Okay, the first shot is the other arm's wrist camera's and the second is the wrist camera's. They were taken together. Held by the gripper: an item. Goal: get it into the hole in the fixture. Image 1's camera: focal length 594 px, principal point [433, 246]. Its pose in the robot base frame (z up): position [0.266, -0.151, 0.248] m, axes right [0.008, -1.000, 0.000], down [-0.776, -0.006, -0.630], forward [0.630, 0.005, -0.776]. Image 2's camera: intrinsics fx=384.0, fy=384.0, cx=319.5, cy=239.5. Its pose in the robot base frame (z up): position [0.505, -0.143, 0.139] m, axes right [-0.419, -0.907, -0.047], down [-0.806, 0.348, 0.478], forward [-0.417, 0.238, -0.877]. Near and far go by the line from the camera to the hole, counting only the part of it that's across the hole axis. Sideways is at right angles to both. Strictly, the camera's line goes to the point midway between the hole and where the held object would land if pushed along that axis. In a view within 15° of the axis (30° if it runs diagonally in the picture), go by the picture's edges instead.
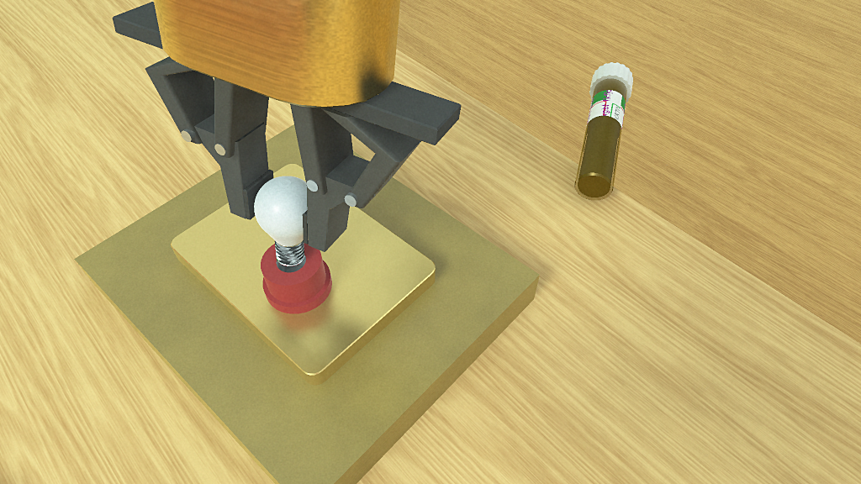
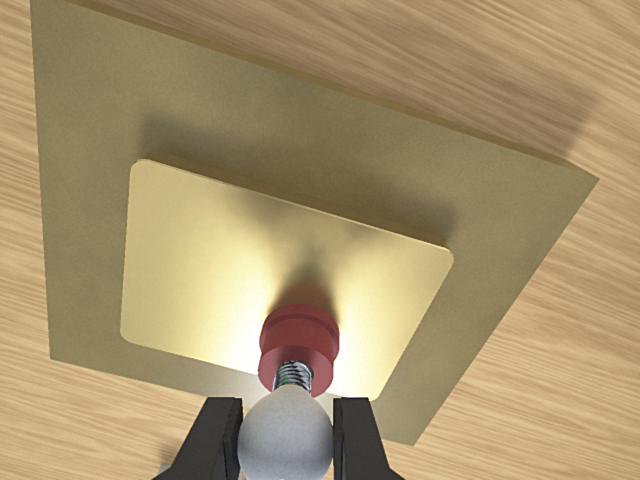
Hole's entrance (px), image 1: [291, 260]
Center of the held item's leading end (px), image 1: [290, 257]
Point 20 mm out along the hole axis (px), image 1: [281, 230]
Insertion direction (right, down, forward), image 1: [0.00, 0.63, 0.78]
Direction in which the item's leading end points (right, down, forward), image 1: [-0.12, 0.73, 0.67]
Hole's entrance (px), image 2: [295, 374]
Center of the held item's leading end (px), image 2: [293, 375]
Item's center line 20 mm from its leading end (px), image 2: [288, 421]
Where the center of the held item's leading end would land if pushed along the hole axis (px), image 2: [293, 372]
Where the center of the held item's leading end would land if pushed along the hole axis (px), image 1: [290, 259]
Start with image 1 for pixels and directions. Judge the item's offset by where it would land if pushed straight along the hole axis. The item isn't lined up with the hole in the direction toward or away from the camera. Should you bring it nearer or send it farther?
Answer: Nearer
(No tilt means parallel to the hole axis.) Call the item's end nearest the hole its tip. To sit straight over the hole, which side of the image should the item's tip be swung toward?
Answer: Right
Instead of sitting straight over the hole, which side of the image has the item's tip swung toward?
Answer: Left
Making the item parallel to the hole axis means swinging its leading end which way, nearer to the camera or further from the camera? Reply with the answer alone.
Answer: Further
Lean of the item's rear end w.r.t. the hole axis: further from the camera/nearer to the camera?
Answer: Further
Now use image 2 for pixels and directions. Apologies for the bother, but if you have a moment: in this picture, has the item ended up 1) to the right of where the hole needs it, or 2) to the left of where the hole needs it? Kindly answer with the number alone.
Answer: 2
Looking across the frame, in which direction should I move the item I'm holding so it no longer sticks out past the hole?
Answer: To the right.
